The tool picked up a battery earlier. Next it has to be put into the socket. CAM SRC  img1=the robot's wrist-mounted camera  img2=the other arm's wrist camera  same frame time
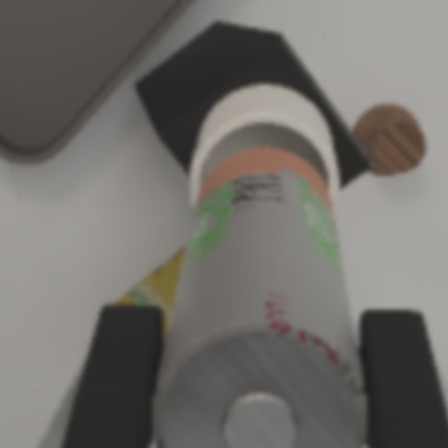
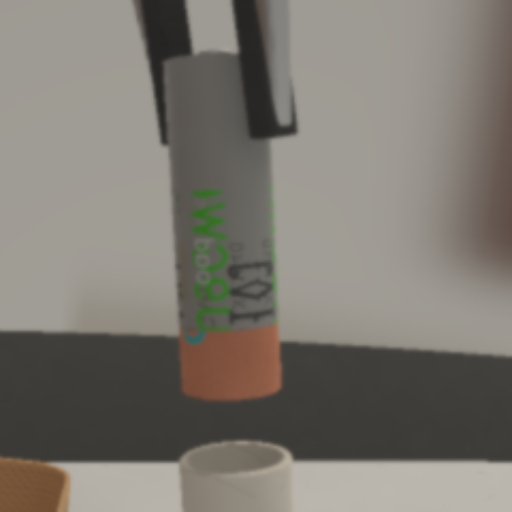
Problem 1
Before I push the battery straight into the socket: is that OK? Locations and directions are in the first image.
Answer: Yes. It's lined up and straight, so slide it straight in.
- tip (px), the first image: [264, 214]
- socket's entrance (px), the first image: [264, 186]
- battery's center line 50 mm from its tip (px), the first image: [261, 342]
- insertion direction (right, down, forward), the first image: [0.02, -0.33, 0.94]
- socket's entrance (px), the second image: [235, 457]
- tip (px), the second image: [231, 389]
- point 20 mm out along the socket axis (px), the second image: [230, 368]
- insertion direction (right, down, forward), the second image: [0.05, 0.94, 0.33]
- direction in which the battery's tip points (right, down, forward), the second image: [0.05, 0.94, 0.33]
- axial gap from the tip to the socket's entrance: 15.3 mm
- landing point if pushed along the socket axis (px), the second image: [234, 457]
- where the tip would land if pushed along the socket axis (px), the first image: [264, 187]
